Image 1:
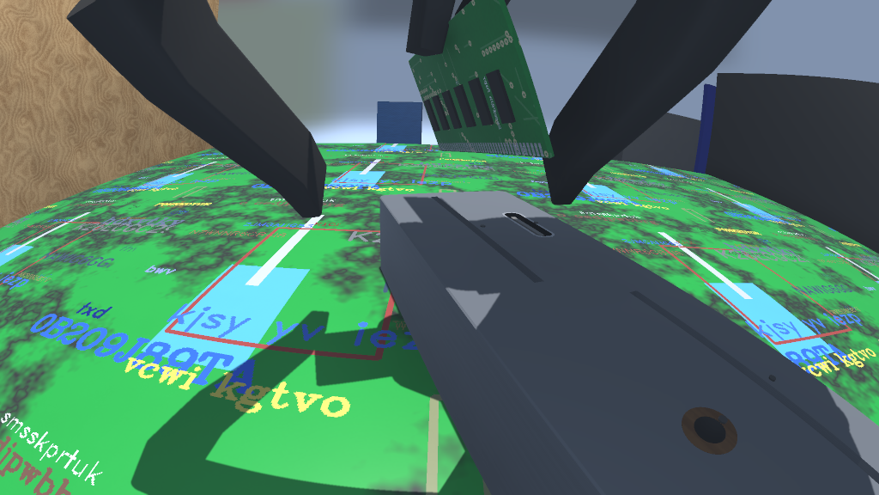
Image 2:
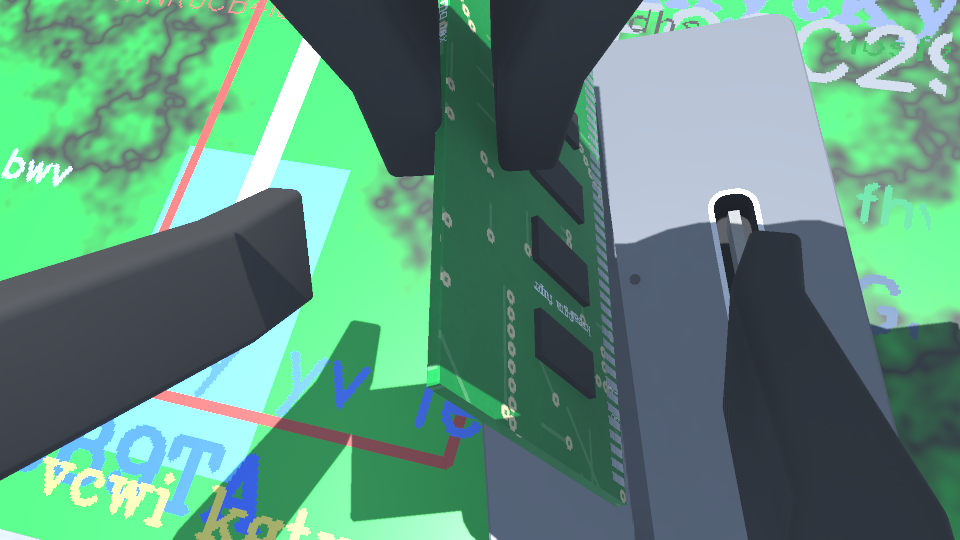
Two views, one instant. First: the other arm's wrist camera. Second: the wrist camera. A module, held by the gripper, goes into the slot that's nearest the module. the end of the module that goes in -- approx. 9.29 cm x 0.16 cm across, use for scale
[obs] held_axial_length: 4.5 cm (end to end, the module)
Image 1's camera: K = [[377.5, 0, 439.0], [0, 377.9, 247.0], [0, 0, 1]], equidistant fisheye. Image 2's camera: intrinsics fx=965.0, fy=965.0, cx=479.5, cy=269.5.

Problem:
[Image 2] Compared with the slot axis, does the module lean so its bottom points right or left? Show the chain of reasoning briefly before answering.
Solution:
Bottom at (600, 221)
30 mm back along its center line: (505, 115)
If it were straight, that would be at (581, 118)
The difference has a component of 75.9 px left
At about 7.46 px/mm, that's 75.9 / 7.46 = 10.2 mm
Its tail end leans asin(10.2 / 30) = 20° that way, so its bottom points right
=> Right
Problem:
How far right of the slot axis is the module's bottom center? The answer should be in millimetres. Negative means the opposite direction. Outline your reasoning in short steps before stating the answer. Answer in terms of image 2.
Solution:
Bottom at (600, 221), slot at (611, 283)
Gap along the axis ≈ 28.9 mm
Pushed straight in, it lands at (612, 291)
Its miss has a component of 0.2 px right
Scale that way ≈ 5.4 px/mm
Offset = 0.2 / 5.4 = 0.0 mm
=> 0.0
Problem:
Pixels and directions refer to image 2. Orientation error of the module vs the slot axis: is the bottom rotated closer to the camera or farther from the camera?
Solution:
Closer
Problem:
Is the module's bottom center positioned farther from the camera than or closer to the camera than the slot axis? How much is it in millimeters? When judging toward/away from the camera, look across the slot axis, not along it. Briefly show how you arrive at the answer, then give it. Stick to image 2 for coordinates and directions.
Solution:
Image 2: bottom at (600, 221), slot at (611, 283)
Image 1: bottom at (479, 152), slot at (472, 227)
Let g be the gap along the axis, d the offset away from image 2's camera, and s the offset to the right in image 2
s ≈ 0.0 mm
In image 2 it looks 10.0 mm out along the axis: 0.4 g + 0.92 d = 10.0
In image 1 it looks 26.9 mm out along the axis: 0.95 g + 0.28 d + 0.15 s = 26.9
Solving: g = 28.8 mm, d = -1.7 mm
=> 1.7 mm closer
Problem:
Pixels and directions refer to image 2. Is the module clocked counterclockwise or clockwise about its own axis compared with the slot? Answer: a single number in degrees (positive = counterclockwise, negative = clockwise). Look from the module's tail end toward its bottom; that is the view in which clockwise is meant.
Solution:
-1
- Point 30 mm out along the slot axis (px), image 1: (477, 148)
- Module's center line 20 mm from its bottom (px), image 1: (462, 99)
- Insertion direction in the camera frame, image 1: [-0.04, 0.93, 0.37]
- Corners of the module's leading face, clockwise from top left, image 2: (581, 24), (589, 20), (625, 488), (614, 490)
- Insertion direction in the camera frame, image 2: [0.19, 0.41, 0.89]
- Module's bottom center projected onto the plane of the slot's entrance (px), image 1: (474, 228)
